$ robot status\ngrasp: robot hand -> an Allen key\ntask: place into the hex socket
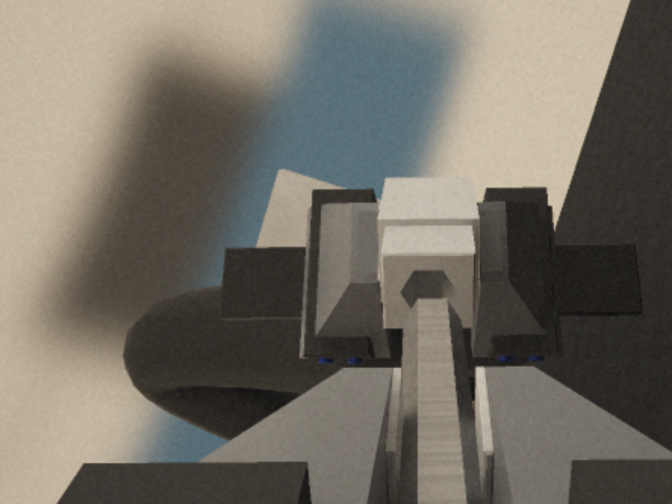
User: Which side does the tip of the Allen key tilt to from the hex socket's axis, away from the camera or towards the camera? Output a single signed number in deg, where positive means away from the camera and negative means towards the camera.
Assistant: 3.3

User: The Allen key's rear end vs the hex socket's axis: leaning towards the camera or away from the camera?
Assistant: Towards

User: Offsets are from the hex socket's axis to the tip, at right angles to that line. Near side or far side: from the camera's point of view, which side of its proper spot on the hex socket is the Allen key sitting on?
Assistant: Near side

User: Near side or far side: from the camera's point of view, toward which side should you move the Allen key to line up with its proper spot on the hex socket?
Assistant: Far side

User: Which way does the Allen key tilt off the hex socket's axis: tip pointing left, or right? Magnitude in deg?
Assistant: 1.2° left
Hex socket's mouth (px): (428, 292)
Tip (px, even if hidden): (432, 319)
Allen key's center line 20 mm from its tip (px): (435, 387)
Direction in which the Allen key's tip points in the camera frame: [-0.03, -0.29, 0.96]
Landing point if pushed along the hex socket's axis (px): (432, 288)
